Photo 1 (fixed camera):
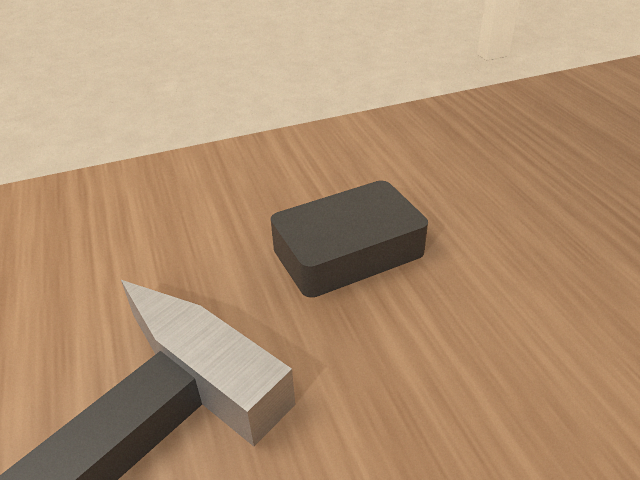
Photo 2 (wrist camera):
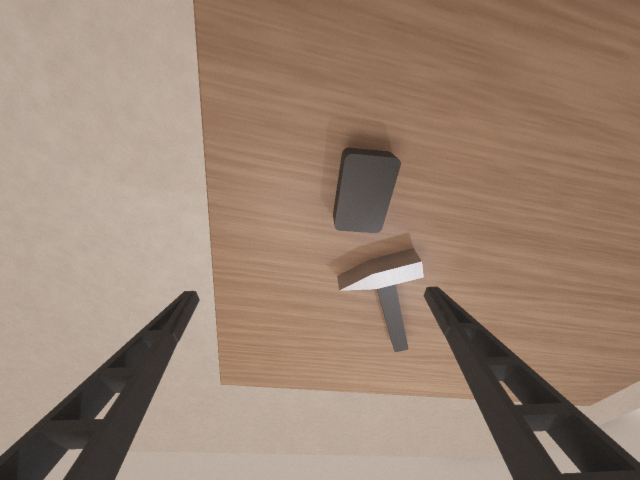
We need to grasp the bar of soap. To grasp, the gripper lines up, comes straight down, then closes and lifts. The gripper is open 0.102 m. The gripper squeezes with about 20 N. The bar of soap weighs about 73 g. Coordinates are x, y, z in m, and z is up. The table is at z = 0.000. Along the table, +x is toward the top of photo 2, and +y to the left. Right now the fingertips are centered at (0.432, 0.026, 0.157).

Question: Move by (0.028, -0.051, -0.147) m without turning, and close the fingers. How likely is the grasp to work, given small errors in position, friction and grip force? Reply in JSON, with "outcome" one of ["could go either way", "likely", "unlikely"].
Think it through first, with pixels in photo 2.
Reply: Open fingertips: (311, 148) and (422, 148)
Their height above the table: 0.010 m
Way in: clear.
The fingers overlap it by 0.013 m from their tips.
They only catch its edge, so the first finger pushes it aside.
Answer: {"outcome": "unlikely"}

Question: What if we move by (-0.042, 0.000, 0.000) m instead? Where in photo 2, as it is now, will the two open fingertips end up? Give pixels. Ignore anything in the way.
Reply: (221, 348) and (405, 343)

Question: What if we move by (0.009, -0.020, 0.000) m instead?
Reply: (239, 279) and (474, 275)

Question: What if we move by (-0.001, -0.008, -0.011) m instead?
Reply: (225, 279) and (431, 275)

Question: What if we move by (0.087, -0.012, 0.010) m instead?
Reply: (110, 30) and (605, 38)

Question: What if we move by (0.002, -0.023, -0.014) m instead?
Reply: (255, 269) and (459, 266)

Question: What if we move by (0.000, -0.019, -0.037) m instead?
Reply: (256, 245) and (430, 243)

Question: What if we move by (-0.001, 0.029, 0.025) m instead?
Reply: (87, 353) and (374, 345)

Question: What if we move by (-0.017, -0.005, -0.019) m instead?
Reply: (231, 291) and (413, 288)
